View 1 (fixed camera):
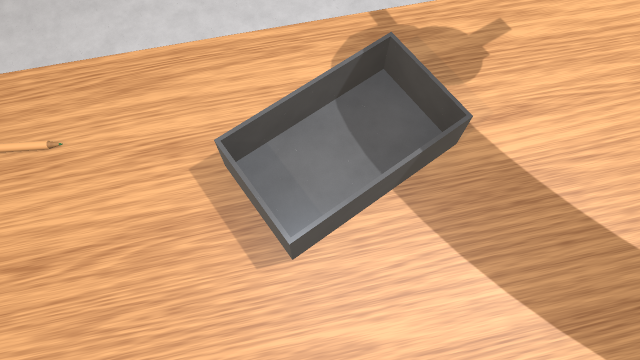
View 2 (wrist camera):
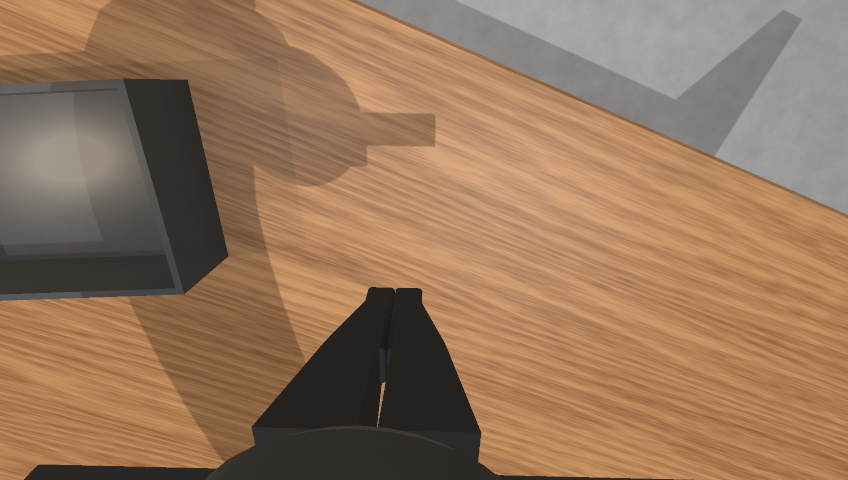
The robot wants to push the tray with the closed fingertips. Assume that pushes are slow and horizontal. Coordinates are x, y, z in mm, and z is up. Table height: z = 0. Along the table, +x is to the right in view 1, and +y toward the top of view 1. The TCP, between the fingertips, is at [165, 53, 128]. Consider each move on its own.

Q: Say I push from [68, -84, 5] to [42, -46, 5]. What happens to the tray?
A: It slides, and turns counterclockwise by about 15° (seen from above).

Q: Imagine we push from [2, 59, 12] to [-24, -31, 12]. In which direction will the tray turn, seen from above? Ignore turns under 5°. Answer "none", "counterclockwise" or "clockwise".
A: clockwise

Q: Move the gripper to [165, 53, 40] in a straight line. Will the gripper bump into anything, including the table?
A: No.

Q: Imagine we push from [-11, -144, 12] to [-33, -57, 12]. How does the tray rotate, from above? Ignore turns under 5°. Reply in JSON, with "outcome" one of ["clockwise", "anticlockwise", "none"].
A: {"outcome": "none"}

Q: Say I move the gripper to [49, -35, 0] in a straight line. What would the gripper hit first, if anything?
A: The tray

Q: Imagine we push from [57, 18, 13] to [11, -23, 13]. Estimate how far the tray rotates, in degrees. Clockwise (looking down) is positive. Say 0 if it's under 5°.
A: 0

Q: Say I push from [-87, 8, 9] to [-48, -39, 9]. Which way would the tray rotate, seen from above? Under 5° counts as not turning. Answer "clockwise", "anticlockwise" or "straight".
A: straight

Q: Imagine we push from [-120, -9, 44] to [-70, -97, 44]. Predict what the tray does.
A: It slides, and turns counterclockwise by about 30° (seen from above).

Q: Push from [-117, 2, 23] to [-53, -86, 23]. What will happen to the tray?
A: It slides, and turns counterclockwise by about 25° (seen from above).

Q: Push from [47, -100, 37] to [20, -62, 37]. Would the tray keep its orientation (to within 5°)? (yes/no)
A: no
